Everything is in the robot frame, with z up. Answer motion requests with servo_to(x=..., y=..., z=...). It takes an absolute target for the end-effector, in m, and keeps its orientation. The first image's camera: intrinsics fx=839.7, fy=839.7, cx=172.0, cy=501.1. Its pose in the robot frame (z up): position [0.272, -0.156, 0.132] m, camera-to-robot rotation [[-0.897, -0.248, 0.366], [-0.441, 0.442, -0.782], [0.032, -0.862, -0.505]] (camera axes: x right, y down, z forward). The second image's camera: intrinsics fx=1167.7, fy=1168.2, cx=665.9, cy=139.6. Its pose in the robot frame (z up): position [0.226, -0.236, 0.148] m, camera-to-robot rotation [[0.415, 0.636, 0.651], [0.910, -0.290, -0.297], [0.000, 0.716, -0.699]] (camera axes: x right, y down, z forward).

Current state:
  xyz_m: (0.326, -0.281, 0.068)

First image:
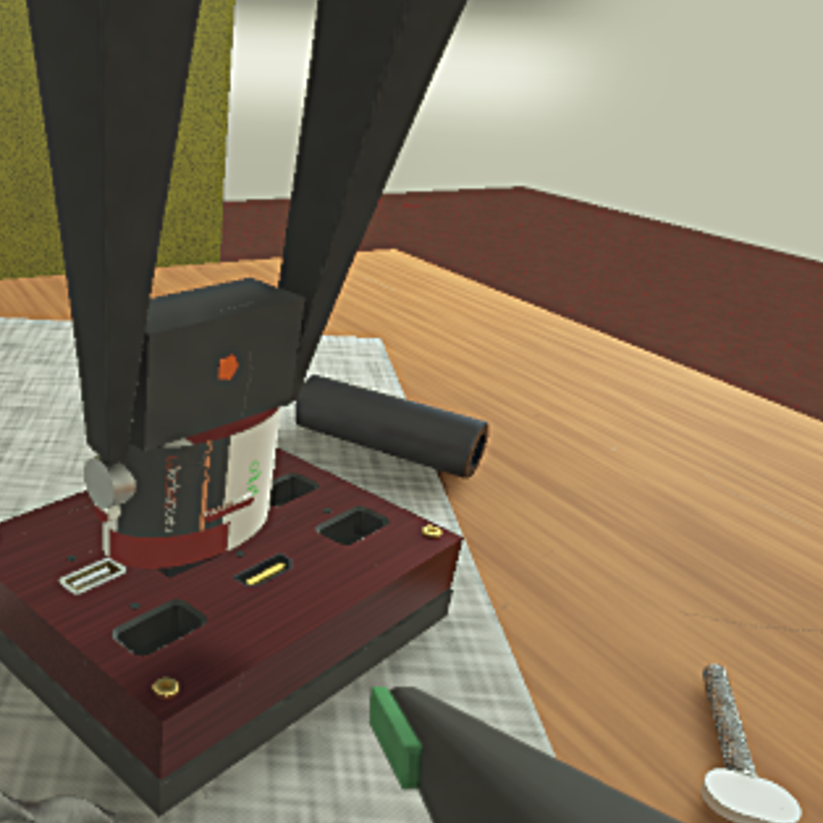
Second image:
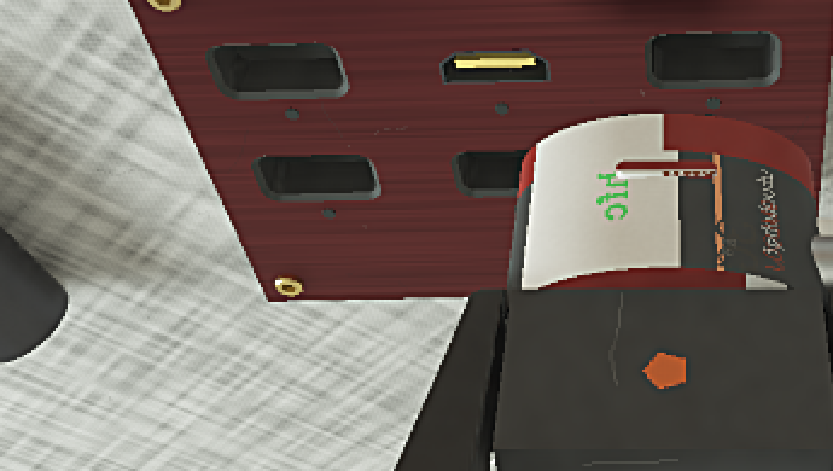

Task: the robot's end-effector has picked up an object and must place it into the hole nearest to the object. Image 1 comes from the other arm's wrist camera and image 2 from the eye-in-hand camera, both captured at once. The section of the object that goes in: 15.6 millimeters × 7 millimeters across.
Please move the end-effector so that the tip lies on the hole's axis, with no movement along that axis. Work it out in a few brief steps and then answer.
Now at (0.326, -0.281, 0.068)
Move by (0.002, 0.006, 0.000)
x: 0.326 + 0.002 = 0.328
y: -0.281 + 0.006 = -0.275
z: 0.068 + 0.000 = 0.068
Answer: servo_to(x=0.328, y=-0.275, z=0.068)
